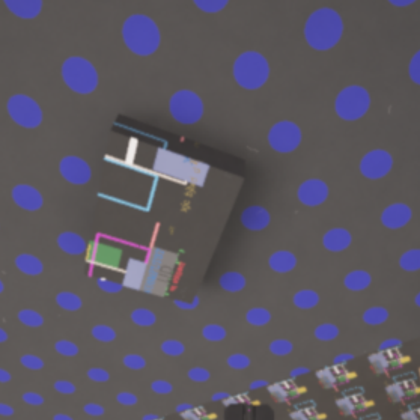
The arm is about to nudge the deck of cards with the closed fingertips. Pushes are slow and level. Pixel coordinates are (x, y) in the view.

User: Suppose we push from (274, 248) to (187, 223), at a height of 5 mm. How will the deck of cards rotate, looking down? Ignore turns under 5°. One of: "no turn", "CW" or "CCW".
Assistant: no turn
